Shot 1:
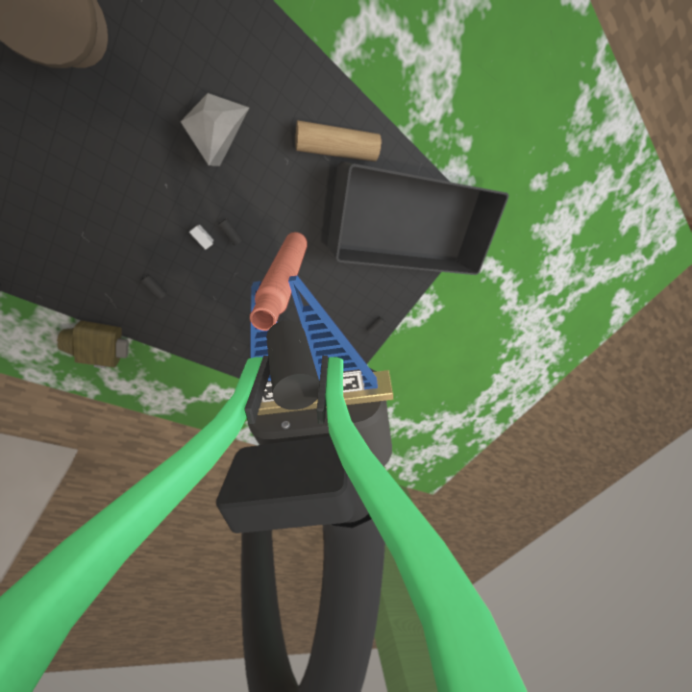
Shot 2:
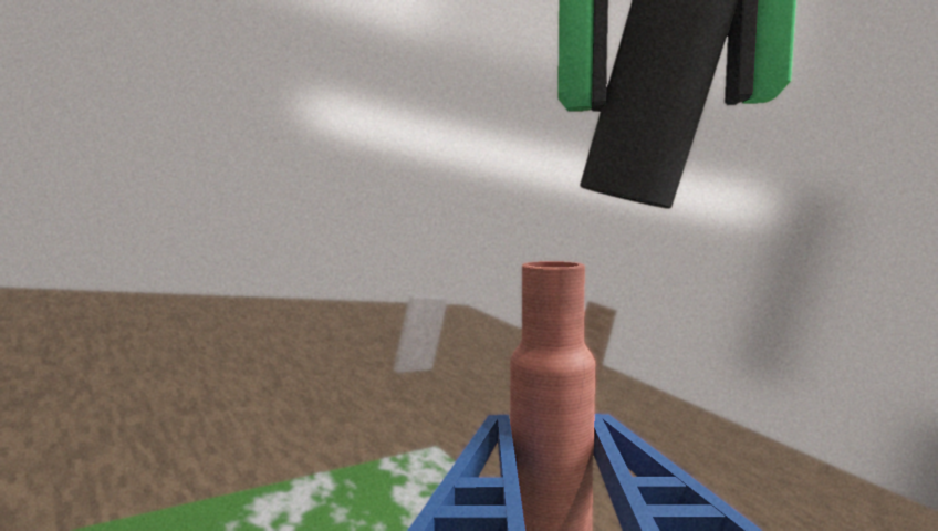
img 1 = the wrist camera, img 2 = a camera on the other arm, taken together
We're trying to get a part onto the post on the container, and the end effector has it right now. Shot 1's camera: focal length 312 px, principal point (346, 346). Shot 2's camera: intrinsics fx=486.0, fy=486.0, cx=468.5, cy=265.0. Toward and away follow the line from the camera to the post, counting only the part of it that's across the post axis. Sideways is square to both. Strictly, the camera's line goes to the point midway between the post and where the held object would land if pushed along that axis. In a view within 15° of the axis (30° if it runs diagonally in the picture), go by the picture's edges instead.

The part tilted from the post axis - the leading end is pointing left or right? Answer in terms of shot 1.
Left
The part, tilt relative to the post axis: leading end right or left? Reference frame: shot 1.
Left
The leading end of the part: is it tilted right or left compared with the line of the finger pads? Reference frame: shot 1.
Left
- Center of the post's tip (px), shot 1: (262, 319)
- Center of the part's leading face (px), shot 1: (286, 336)
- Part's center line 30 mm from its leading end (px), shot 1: (297, 391)
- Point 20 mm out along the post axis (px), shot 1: (250, 349)
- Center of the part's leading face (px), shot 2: (623, 198)
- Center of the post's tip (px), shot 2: (553, 264)
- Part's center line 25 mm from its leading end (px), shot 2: (674, 31)
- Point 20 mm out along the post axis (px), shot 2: (554, 139)
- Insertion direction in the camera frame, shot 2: [0.01, 0.99, 0.12]
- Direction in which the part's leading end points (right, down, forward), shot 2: [-0.24, 0.96, 0.17]
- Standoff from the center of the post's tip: 10.5 mm
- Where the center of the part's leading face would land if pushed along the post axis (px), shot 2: (622, 265)
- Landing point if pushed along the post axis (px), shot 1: (290, 322)
